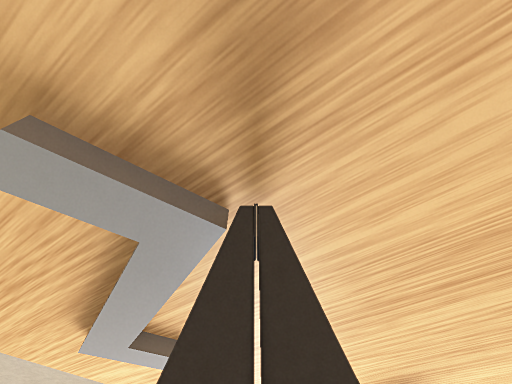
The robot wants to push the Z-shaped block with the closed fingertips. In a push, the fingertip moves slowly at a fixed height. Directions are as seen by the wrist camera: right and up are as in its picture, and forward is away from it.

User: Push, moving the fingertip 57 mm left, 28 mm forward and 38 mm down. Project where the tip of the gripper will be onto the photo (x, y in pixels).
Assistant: [149, 280]

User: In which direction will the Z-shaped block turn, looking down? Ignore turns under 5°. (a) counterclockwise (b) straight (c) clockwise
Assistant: a

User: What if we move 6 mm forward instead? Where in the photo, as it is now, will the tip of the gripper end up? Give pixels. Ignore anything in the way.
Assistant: [256, 214]

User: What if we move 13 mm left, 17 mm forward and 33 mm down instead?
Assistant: [228, 277]

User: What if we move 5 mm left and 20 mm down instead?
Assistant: [244, 262]

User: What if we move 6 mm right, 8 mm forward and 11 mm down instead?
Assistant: [270, 236]

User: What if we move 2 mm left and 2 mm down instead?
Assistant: [250, 220]

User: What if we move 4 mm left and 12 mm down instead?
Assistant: [246, 244]
